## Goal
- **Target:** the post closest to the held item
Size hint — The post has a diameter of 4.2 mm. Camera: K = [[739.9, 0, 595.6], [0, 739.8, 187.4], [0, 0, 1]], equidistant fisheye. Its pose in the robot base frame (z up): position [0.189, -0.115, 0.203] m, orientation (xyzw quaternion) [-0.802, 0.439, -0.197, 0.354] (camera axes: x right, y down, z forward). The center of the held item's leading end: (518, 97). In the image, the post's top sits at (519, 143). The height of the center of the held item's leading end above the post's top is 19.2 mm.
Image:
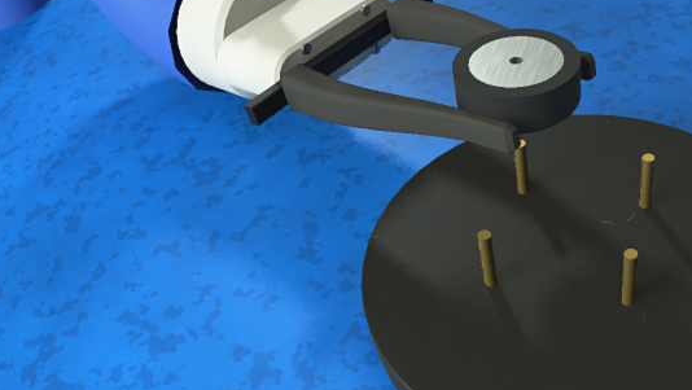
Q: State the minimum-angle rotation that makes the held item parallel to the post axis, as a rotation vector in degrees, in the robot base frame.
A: [0, 0, 0]
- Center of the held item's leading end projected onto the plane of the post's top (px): (521, 141)

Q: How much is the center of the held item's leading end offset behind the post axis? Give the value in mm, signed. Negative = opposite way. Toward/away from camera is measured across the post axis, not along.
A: 1.1

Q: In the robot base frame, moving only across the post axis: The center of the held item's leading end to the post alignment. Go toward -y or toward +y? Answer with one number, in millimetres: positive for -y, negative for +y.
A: 0.1
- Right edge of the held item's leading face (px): (580, 92)

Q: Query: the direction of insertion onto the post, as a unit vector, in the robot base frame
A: [0.00, 0.00, -1.00]

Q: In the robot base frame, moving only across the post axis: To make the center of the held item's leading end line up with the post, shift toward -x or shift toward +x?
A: -x
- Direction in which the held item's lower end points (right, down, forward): [0.00, 0.74, 0.67]
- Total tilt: 0°
